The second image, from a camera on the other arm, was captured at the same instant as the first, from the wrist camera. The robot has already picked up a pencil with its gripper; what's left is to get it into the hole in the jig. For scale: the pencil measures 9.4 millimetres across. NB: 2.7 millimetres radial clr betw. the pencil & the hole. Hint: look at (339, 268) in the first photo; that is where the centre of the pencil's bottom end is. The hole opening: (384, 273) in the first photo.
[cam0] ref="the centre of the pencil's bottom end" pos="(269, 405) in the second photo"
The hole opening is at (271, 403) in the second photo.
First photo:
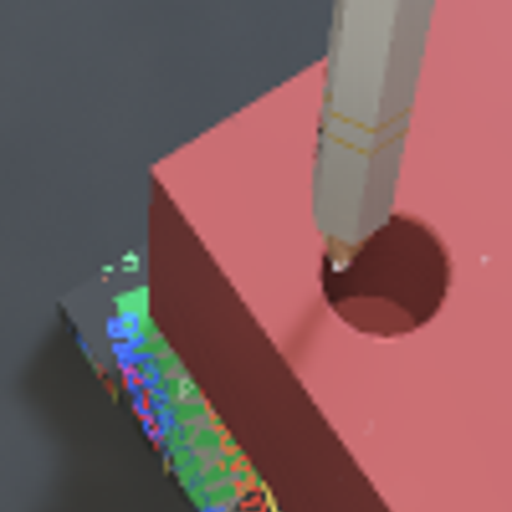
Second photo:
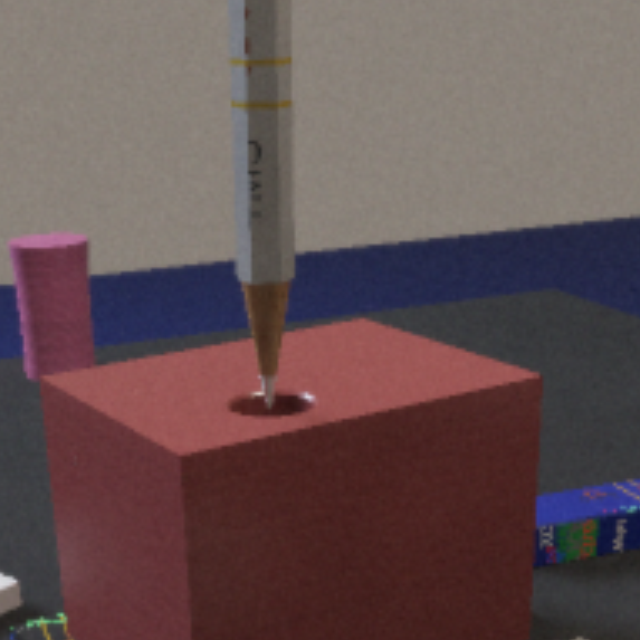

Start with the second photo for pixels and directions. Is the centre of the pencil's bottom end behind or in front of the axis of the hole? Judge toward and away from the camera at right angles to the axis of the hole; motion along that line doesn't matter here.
In front

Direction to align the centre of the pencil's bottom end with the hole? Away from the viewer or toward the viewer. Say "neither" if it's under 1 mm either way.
Away
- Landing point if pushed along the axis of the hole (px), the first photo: (338, 271)

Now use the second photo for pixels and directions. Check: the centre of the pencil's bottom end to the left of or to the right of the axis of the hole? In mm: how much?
Left, 1 mm
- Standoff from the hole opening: 1 mm
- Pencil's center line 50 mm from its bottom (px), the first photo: (366, 105)
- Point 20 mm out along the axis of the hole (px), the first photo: (399, 212)
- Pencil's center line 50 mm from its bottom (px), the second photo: (261, 94)

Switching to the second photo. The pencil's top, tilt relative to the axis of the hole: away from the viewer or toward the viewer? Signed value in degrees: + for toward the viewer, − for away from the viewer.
1
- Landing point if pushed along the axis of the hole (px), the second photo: (269, 412)
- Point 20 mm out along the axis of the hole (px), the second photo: (267, 288)
